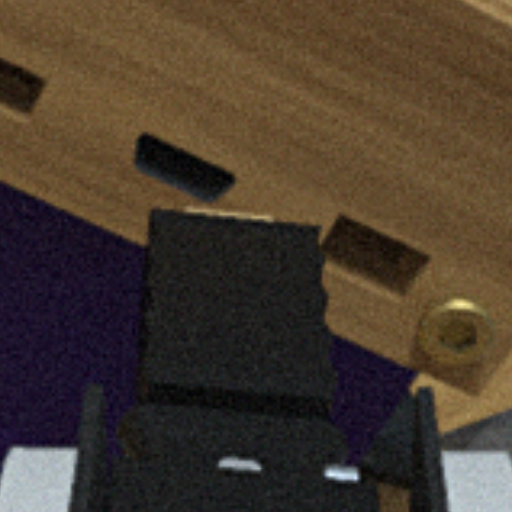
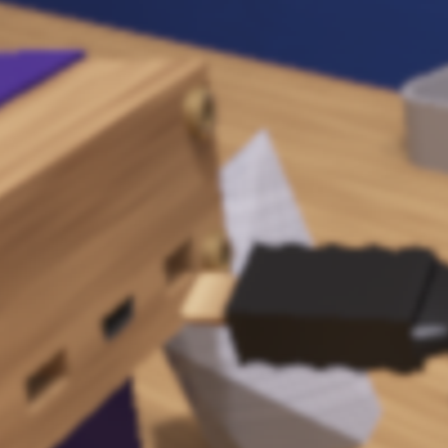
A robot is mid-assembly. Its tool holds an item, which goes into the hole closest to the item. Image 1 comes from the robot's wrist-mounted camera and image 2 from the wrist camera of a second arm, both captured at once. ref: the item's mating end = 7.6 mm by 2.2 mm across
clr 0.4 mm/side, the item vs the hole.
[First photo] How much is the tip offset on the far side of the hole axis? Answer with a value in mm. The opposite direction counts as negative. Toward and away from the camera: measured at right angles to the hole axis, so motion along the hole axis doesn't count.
+0.2
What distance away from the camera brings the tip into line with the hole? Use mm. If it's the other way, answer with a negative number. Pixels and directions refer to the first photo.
-0.2
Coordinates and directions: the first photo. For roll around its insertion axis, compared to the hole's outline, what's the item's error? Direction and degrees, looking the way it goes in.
Counterclockwise 20°
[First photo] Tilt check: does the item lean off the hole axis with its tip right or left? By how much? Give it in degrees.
left, 2 degrees
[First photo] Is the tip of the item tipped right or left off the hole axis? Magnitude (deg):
left, 2 degrees
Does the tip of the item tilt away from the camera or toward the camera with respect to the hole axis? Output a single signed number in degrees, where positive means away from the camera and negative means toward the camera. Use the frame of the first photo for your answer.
-1
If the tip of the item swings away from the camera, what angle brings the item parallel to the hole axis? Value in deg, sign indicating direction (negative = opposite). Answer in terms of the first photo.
+1
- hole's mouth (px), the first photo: (181, 170)
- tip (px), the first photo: (227, 223)
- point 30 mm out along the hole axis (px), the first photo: (165, 368)
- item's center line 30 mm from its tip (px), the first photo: (232, 450)
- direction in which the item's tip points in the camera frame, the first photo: [-0.03, -0.56, 0.83]
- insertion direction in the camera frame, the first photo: [0.00, -0.55, 0.84]
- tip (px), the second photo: (191, 300)
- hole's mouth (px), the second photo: (118, 319)
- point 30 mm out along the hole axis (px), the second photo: (356, 333)
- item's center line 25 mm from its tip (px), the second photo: (394, 309)
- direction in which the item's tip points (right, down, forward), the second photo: [-0.91, -0.04, 0.42]
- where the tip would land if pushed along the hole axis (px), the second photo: (130, 297)
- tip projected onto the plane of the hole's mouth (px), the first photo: (229, 175)
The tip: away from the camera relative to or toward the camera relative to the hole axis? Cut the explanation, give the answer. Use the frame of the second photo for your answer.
away
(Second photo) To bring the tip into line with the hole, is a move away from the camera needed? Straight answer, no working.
no
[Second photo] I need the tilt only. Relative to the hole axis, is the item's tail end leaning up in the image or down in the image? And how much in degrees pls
up, 1 degree
